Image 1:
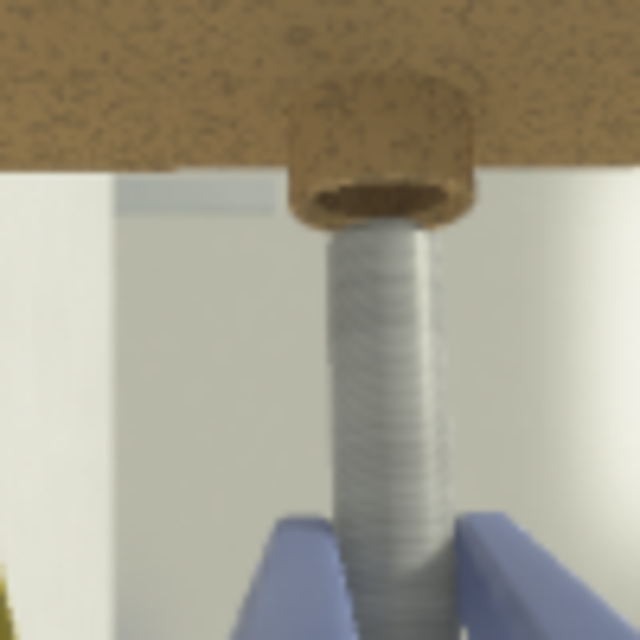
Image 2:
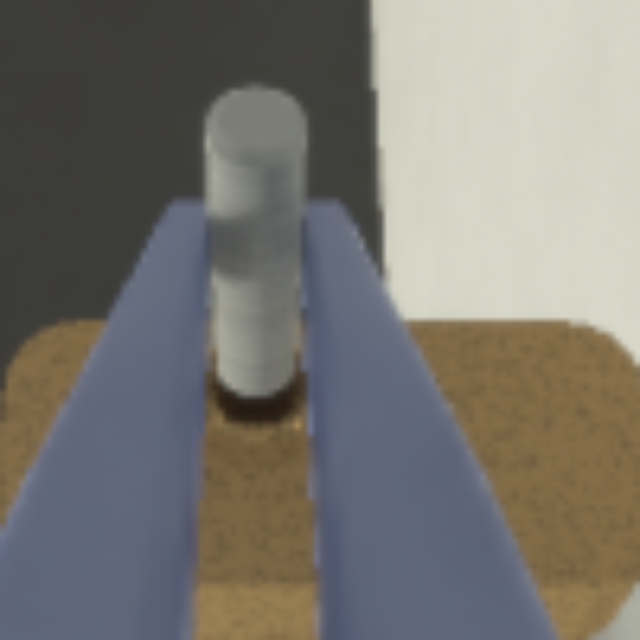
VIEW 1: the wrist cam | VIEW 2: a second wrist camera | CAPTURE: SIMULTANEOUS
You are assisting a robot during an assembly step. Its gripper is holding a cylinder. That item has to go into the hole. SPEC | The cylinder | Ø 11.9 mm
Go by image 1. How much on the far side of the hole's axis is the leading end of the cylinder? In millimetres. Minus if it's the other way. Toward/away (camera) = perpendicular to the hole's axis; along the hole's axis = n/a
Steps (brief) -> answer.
Image 1: tip at (382, 231), hole at (382, 209)
Image 2: tip at (256, 366), hole at (256, 383)
Let g be the gap along the axis, d the offset away from image 1's camera, and s the offset to the right in image 1
s ≈ -0.1 mm
In image 1 it looks 2.3 mm out along the axis: 0.94 g + 0.33 d = 2.3
In image 2 it looks 2.6 mm out along the axis: 0.45 g + 0.89 d - 0.1 s = 2.6
Solving: g = 1.7 mm, d = 2.0 mm
So: +2.0

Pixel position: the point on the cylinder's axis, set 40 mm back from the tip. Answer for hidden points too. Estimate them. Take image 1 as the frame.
(397, 628)

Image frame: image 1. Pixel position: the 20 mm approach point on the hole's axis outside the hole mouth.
(390, 403)

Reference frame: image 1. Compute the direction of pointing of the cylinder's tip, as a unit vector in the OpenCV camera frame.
[-0.03, -0.98, 0.22]

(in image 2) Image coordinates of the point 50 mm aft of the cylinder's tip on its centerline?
(256, 176)

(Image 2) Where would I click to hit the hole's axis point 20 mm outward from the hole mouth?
(256, 318)

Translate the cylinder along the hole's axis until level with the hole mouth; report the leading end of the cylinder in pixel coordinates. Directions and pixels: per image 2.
(256, 371)

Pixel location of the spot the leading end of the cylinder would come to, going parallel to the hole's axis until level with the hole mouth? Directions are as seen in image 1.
(381, 215)
